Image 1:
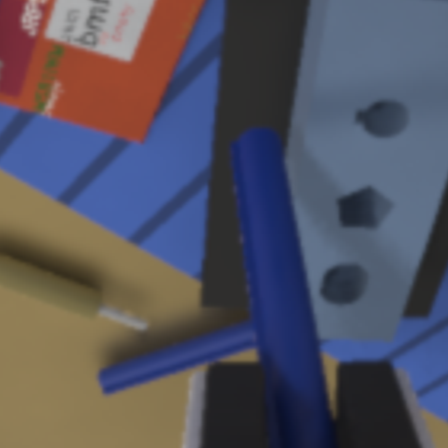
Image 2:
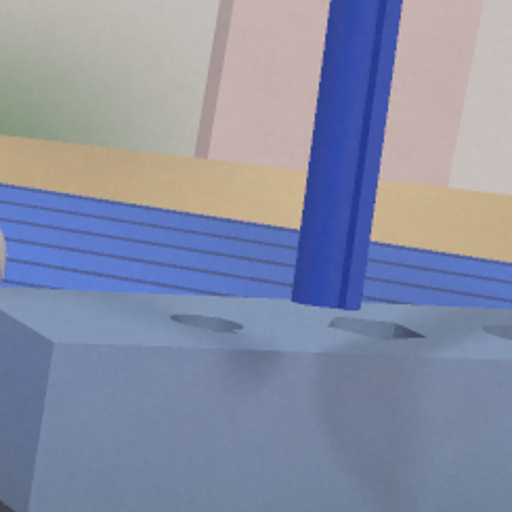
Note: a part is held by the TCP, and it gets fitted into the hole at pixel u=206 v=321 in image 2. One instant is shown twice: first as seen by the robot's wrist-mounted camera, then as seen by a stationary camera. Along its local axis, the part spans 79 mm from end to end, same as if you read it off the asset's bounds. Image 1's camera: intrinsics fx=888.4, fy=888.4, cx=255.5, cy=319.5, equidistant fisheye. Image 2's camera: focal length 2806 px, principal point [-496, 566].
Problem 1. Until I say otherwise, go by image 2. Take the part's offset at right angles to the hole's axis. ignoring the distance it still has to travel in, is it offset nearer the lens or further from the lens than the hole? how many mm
nearer the lens, 22.0 mm
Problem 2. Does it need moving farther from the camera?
Yes.
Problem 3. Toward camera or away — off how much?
22.0 mm toward the camera.
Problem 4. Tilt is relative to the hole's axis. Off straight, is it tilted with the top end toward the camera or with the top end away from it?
Top away
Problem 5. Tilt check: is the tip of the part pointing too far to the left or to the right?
right
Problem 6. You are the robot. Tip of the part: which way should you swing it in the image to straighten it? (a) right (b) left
b
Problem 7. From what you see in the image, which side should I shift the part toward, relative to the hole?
The left
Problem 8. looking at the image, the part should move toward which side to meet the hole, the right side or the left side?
the left side
